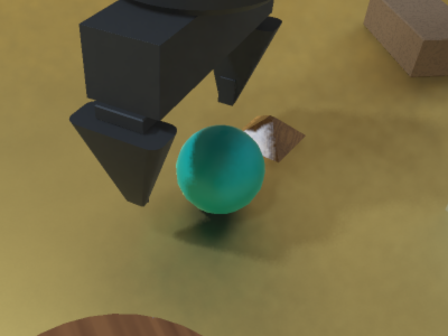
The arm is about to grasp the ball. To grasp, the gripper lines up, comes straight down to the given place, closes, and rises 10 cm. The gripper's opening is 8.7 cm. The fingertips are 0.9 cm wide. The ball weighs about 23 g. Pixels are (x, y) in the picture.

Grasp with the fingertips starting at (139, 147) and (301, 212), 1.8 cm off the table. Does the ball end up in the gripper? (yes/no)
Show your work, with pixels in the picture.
Way in: clear.
The fingers overlap it by 2.3 cm from their tips.
Width at the pads: 4.1 cm
Once gripped, the pads press on it head-on.
Weight: about 23 g
Center of mass: (220, 169), 0.4 cm horizontally from the middle of where it's gripped
The pads can hold that.
Answer: yes
